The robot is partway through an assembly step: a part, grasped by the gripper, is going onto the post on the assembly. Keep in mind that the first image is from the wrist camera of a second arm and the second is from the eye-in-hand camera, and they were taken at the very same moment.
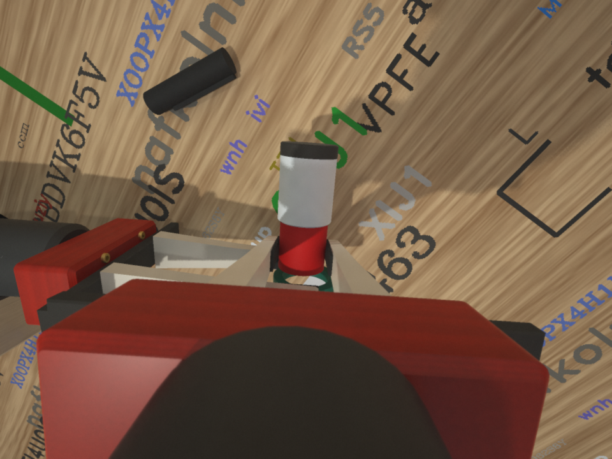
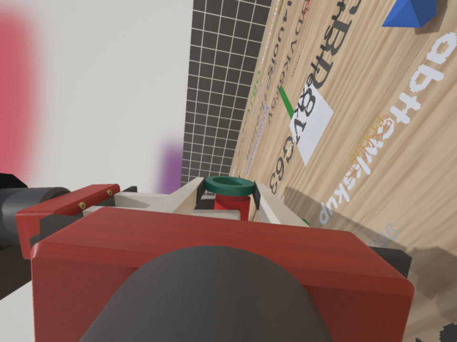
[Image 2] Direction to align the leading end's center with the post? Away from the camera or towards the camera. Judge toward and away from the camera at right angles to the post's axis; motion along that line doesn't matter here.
Towards

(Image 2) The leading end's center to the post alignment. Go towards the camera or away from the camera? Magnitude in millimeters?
Towards, 3.0 mm
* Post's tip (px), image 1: (301, 265)
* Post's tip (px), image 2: (233, 196)
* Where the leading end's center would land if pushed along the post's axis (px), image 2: (228, 194)
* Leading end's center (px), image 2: (229, 189)
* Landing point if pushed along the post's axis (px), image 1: (306, 268)
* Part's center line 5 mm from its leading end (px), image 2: (229, 182)
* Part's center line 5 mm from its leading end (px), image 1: (305, 283)
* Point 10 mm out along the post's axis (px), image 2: (234, 182)
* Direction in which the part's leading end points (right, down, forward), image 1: [0.07, -0.95, -0.30]
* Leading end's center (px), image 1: (305, 275)
